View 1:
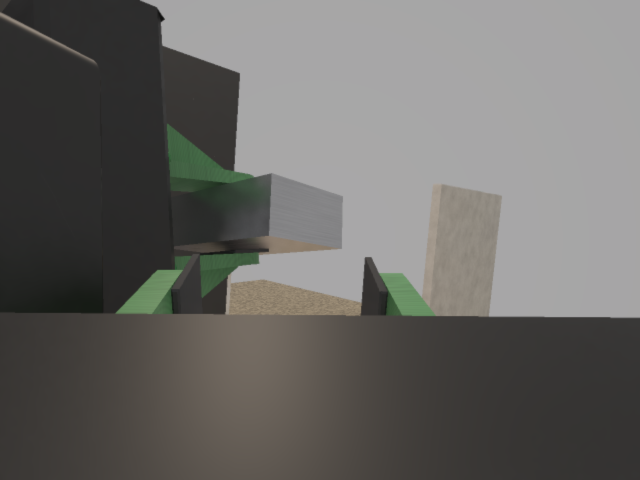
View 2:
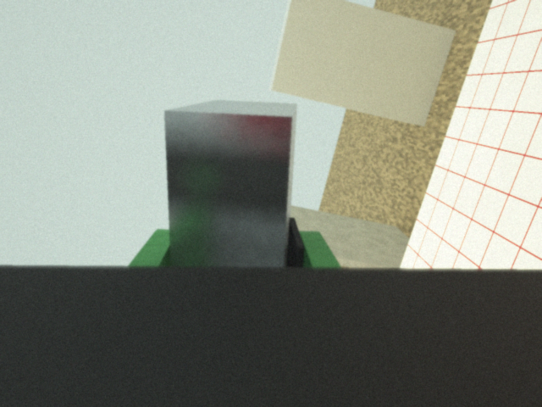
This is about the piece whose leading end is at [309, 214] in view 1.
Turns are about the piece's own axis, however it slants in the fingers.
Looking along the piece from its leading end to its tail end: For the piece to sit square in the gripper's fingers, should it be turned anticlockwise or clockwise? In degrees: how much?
Anticlockwise, 8°
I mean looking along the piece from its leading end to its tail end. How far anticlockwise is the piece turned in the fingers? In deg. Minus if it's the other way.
-8
